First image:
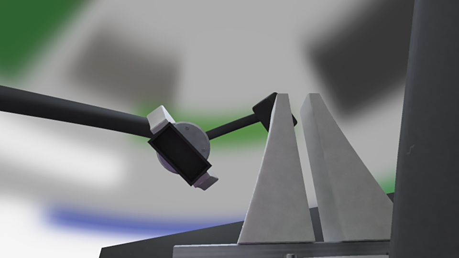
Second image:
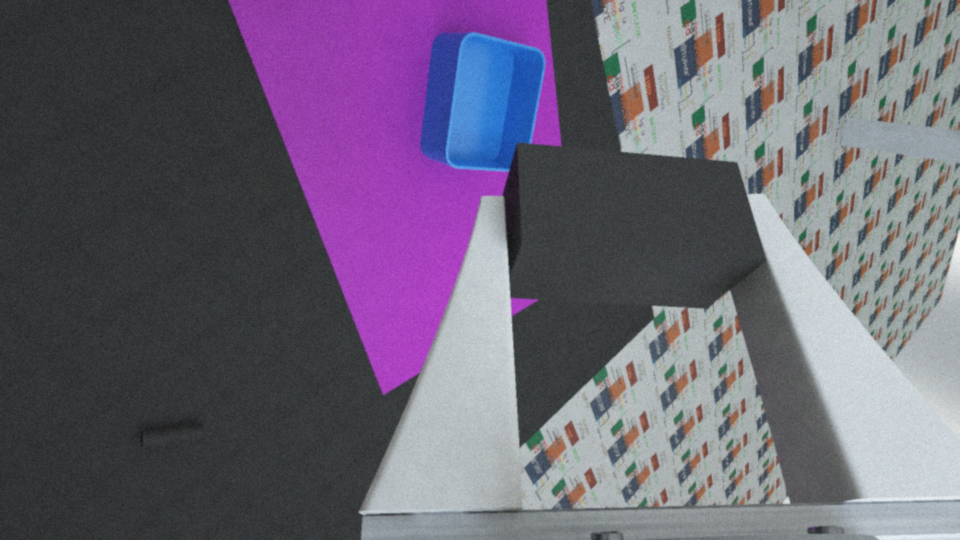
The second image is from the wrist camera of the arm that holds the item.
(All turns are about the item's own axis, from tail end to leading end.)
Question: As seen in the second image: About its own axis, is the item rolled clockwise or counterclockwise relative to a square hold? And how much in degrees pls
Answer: Clockwise, 6°
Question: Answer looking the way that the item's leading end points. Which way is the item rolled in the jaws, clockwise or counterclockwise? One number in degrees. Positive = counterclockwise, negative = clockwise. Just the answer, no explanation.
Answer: -6
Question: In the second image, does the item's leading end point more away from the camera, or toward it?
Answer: Away
